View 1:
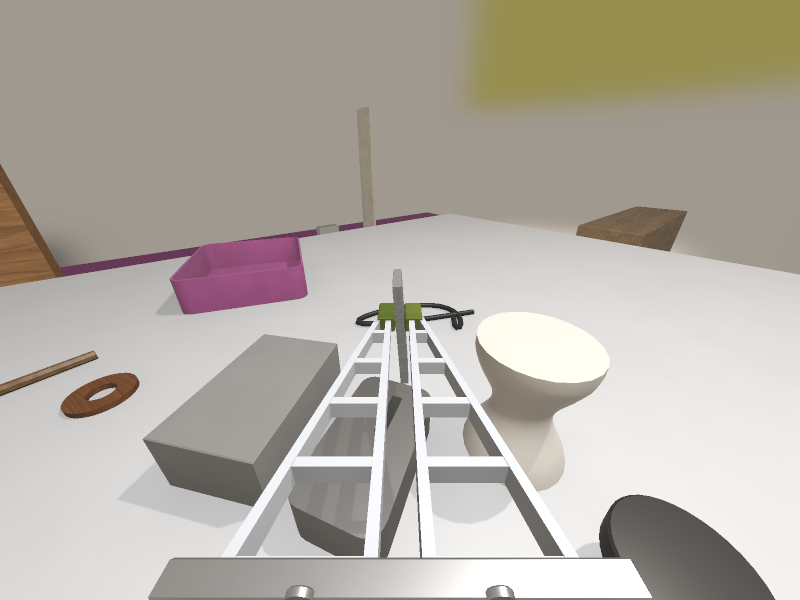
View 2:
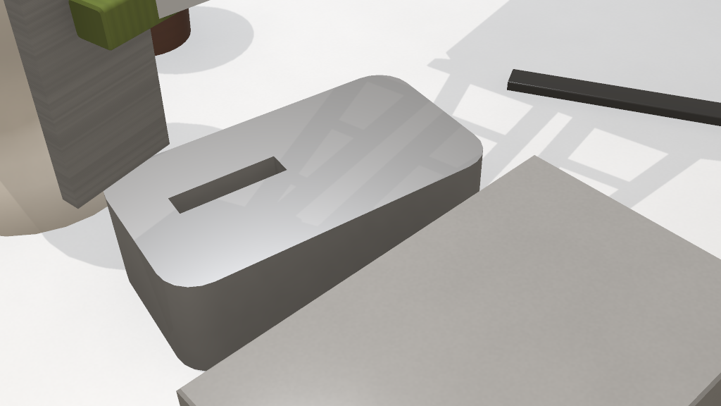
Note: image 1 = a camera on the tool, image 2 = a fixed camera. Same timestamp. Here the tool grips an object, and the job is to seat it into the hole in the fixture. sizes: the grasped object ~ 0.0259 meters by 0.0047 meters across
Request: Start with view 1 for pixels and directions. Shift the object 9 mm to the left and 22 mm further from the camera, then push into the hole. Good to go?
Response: Not yet. That move goes the wrong way. Tilt the object's top 4.0° to the right, pivoting on its leading end. Turn it 20.9° clockwise, as seen from its top. Shift the object 9 mm to the left and 22 mm nearer to the camera. Then guide it straight in.

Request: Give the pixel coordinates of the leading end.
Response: x=404, y=369

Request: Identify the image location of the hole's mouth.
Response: x=389, y=413

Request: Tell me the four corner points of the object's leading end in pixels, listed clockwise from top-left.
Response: x=400, y=356, x=407, y=356, x=408, y=383, x=400, y=383

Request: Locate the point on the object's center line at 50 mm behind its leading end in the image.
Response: x=398, y=297

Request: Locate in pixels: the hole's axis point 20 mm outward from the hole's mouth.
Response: x=388, y=387

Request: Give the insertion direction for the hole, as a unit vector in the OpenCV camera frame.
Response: [0.00, 0.89, 0.45]

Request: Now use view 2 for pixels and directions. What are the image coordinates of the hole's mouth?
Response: x=228, y=183

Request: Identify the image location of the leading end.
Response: x=118, y=171

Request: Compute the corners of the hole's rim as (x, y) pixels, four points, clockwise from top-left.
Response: x=168, y=198, x=273, y=156, x=287, y=169, x=179, y=213

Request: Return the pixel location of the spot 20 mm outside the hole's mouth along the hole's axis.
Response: x=217, y=113

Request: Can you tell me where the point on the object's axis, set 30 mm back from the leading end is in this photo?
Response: x=91, y=52

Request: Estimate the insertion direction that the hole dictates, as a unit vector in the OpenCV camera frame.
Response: [0.02, 0.76, 0.65]

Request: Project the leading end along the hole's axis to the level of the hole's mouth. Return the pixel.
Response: x=131, y=220

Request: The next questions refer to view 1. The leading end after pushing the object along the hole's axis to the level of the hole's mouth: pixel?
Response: x=404, y=386
